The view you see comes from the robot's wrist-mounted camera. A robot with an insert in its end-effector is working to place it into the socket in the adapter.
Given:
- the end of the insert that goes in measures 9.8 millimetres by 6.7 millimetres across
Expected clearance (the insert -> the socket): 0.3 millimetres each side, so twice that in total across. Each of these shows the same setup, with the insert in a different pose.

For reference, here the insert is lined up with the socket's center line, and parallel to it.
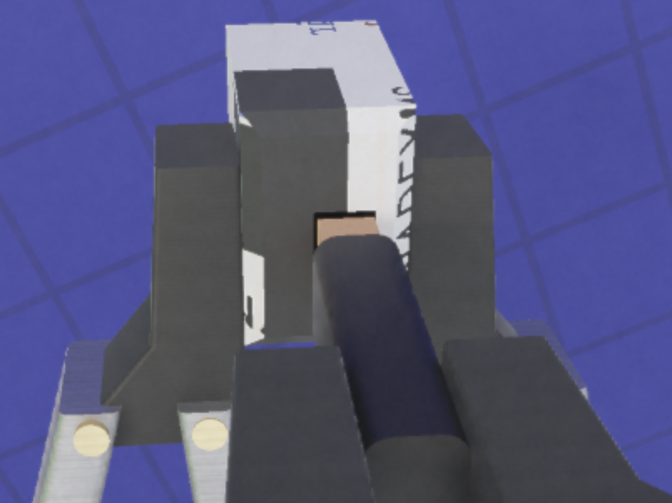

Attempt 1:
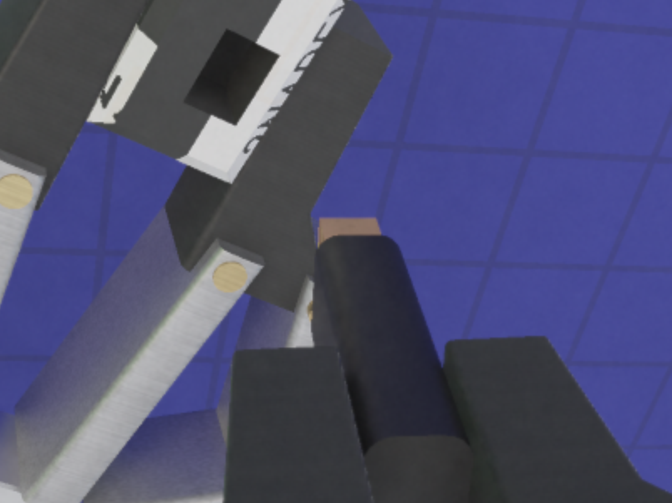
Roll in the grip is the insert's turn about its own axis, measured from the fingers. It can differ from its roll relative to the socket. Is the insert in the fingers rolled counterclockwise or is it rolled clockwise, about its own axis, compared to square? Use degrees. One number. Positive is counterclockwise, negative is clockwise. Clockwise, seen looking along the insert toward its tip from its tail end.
-2

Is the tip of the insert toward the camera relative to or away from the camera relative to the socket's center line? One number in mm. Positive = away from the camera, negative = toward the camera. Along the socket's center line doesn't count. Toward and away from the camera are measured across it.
19

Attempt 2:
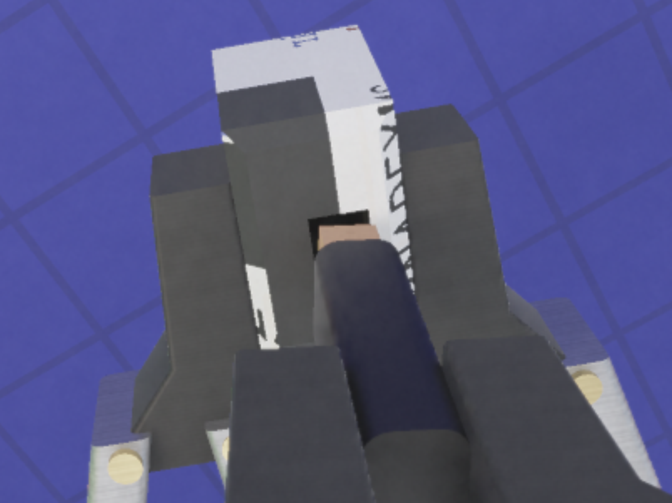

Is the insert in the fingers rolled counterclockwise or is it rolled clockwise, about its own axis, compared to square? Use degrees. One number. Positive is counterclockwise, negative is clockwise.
0

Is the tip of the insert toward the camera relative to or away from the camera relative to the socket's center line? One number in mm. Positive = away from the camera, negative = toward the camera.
0

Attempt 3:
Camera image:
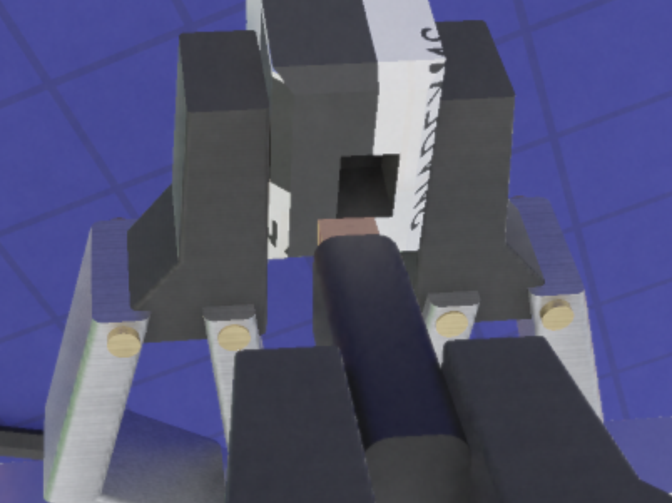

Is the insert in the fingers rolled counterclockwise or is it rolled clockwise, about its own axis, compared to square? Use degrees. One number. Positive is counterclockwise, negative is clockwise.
0

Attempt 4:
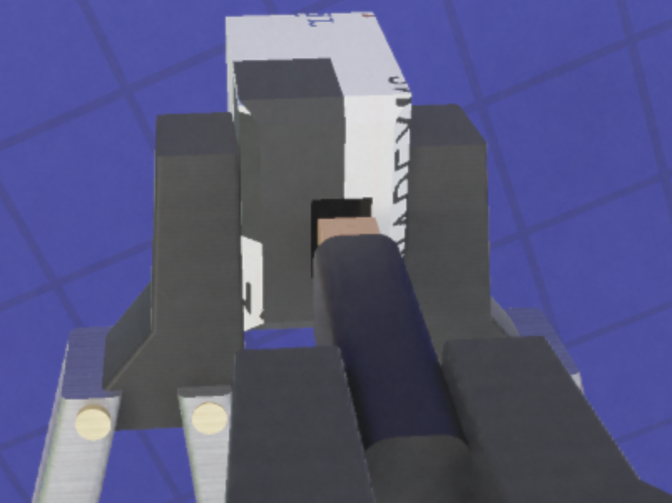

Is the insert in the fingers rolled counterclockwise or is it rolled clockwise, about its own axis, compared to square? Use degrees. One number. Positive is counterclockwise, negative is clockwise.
0

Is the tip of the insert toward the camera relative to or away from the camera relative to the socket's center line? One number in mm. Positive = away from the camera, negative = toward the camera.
0

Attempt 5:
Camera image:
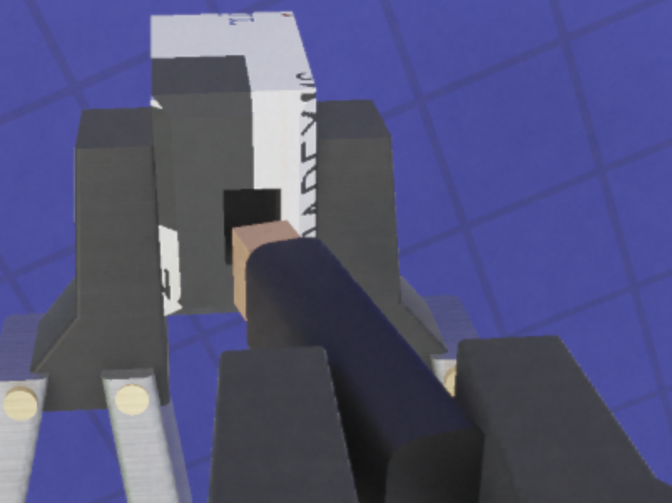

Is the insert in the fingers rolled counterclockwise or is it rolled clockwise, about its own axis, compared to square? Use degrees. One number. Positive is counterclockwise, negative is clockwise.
0

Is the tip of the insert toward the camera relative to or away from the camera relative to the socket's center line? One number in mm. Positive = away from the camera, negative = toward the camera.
-2

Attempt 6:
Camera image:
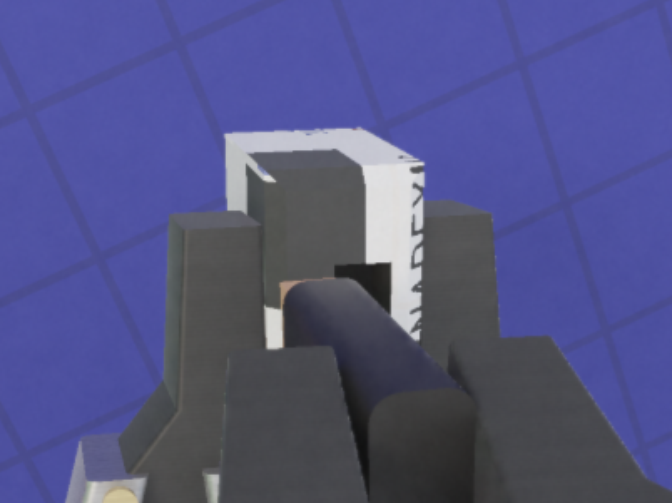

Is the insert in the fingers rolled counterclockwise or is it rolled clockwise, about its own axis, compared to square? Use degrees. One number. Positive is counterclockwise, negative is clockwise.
1

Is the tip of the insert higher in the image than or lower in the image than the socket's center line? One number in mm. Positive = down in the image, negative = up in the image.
0

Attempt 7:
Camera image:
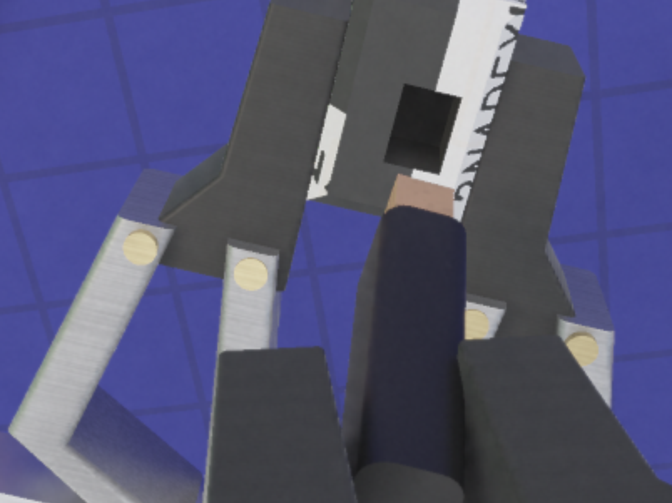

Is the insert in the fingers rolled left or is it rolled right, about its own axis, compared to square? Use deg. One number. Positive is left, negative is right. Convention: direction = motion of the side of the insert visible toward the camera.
-13

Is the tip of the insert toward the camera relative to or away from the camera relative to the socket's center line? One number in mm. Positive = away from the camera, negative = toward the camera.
4
